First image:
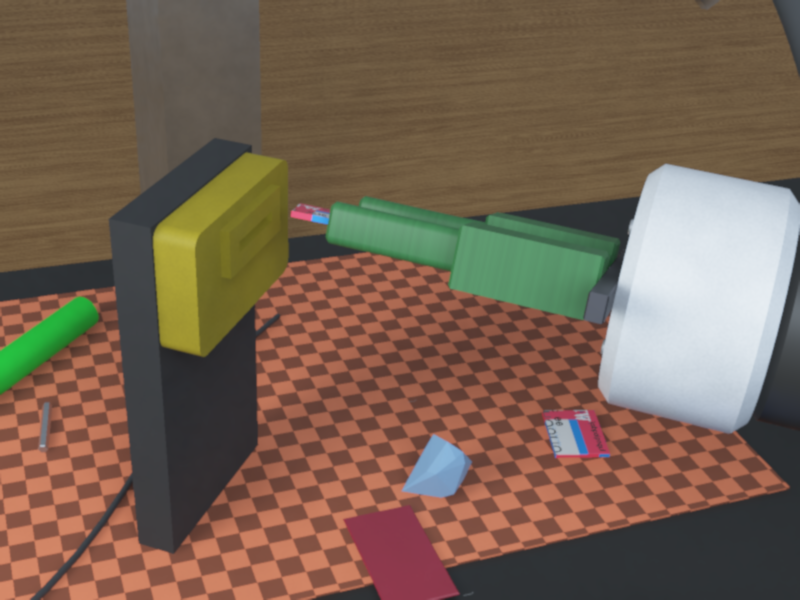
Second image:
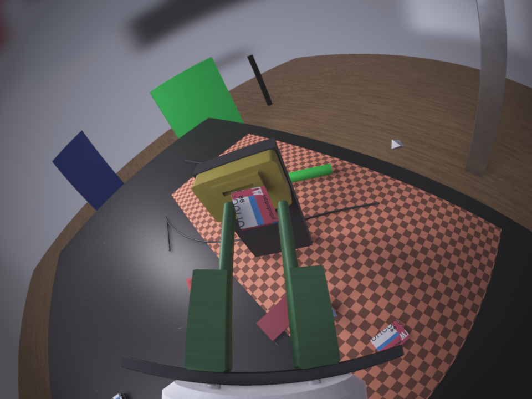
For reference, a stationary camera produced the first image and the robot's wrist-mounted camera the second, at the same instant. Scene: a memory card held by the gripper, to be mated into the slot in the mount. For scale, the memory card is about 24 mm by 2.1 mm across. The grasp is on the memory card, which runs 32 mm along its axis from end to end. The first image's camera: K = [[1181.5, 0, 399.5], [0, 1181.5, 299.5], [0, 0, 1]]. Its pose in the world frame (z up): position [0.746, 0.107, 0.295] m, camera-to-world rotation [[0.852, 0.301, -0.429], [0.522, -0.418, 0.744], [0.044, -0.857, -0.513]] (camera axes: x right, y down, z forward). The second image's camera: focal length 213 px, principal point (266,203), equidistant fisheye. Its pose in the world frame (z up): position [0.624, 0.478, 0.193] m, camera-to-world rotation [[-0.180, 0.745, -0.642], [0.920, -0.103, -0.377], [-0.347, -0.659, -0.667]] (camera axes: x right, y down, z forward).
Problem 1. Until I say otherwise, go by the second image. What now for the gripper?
Tilt the memory card's rear end 16° left, pivoting on its leading end. Twist it 21° counterclockwise, as seen from its rear end. Move the memory card 7 mm left and 10 mm away from the camera. Then push it straight in.
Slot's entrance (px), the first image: (256,231)
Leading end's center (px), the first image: (295,209)
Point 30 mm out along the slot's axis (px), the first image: (335,248)
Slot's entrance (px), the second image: (238,190)
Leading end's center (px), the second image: (247,189)
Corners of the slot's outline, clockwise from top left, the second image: (221,192), (252,183), (255,187), (224,196)
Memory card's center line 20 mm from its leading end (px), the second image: (255,211)
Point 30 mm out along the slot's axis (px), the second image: (234,220)
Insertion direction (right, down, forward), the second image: [-0.01, -0.71, 0.70]
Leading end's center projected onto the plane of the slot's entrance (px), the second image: (248,180)
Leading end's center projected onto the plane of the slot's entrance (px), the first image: (269,204)
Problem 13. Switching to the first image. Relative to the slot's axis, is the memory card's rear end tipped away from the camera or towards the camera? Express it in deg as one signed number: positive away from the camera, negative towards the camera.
16
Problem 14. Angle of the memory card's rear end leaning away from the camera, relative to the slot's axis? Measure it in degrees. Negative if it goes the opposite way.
16
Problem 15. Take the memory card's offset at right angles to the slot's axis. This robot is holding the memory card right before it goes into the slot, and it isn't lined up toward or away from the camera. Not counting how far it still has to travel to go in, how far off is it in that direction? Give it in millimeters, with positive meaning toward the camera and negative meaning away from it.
-7 mm
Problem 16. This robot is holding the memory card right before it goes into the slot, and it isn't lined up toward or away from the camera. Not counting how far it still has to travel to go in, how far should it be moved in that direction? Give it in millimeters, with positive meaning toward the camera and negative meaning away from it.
+7 mm
